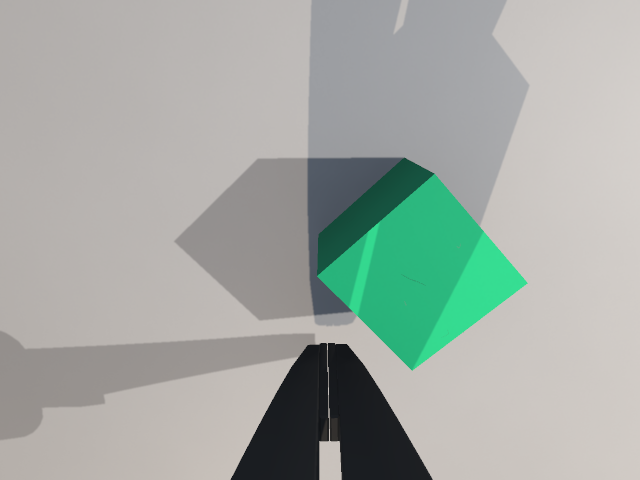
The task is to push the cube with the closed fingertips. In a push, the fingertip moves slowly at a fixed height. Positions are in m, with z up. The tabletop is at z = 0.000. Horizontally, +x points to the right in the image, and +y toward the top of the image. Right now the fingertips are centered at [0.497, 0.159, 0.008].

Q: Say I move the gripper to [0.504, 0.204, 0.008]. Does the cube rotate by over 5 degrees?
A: Yes

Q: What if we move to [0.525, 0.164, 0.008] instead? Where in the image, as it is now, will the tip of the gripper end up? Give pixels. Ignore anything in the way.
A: [412, 340]

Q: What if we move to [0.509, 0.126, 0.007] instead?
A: [361, 432]
